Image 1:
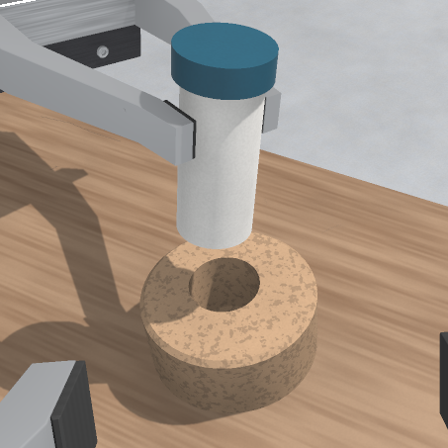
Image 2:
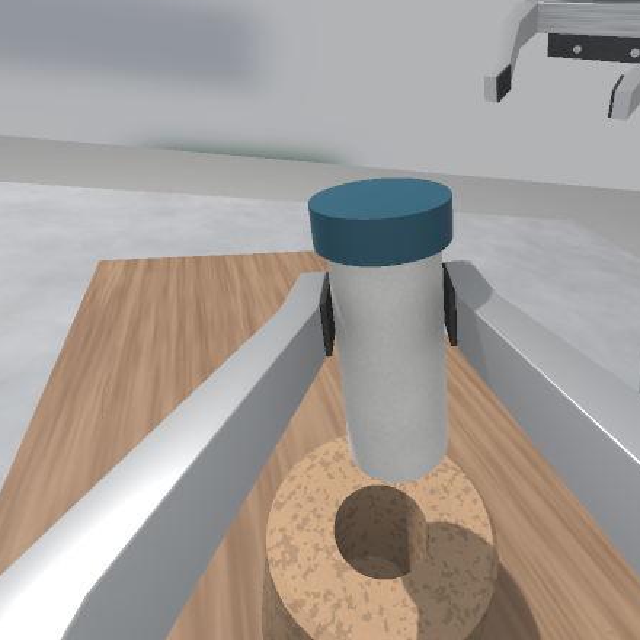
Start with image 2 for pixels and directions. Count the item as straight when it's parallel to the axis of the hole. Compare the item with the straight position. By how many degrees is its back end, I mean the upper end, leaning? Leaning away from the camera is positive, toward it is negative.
-3°
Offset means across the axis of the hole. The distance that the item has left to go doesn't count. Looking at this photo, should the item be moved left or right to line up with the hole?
It should be moved left.
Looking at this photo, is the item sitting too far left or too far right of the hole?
It's sitting too far right.
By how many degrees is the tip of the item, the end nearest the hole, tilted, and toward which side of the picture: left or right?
11° to the right
